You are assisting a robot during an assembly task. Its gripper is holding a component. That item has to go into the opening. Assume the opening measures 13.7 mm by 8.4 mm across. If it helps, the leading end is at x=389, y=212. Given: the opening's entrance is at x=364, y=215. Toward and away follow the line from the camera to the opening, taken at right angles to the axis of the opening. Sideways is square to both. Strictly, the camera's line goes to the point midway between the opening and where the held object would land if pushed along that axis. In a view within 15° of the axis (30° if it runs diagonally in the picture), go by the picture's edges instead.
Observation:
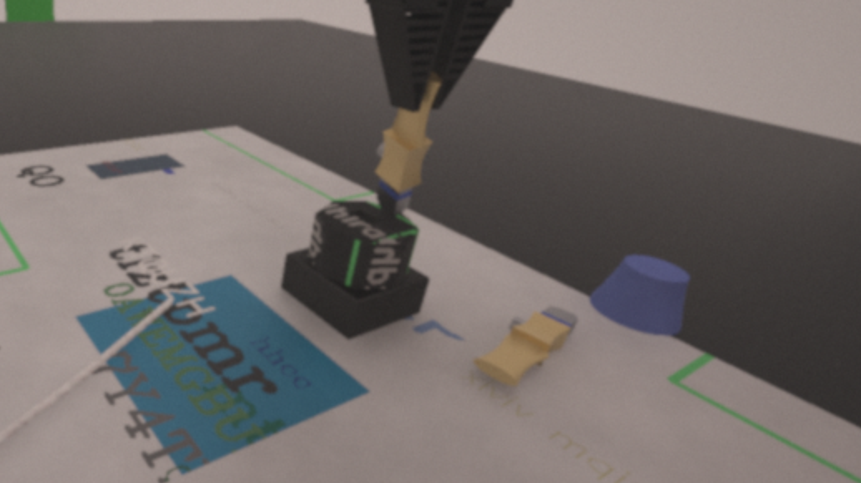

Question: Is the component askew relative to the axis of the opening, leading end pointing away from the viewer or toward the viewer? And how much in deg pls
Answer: Away, 19°
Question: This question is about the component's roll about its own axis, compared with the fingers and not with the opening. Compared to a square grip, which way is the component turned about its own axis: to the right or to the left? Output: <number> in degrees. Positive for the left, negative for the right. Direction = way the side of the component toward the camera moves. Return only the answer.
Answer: 5
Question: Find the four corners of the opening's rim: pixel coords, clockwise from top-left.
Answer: x=348, y=211, x=360, y=208, x=382, y=220, x=369, y=223
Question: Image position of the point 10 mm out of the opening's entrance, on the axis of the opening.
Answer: x=369, y=196
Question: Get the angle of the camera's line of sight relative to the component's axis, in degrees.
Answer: 48°
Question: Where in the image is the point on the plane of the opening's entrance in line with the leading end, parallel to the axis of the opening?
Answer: x=388, y=217
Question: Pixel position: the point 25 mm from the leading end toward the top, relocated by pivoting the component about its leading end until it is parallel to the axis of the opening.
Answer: x=401, y=162
